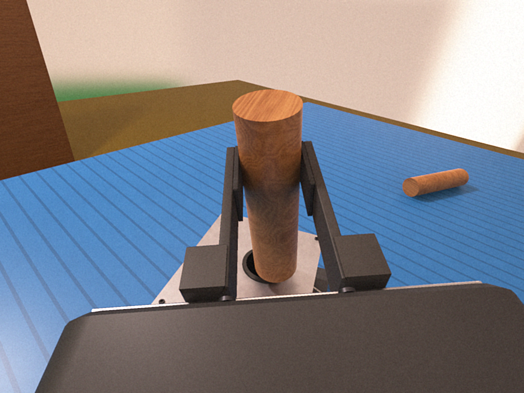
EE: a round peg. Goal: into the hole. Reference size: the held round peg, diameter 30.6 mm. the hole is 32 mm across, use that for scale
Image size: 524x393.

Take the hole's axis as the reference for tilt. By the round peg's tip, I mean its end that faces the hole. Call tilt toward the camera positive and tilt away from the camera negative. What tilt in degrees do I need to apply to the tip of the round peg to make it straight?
+12°

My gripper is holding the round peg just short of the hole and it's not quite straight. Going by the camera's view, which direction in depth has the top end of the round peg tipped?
Toward the camera

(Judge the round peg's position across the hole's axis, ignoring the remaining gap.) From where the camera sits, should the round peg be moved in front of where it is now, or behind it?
behind

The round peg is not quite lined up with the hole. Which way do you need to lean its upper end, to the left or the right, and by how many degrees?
To the right, 6°

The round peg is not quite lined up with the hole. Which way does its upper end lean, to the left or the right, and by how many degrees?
To the left, 6°

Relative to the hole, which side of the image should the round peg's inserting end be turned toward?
Left

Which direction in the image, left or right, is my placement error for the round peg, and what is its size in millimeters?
Right, 7.0 mm

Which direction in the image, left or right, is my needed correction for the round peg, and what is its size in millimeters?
Left, 7.0 mm

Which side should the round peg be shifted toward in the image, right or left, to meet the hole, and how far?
Left, 7.0 mm
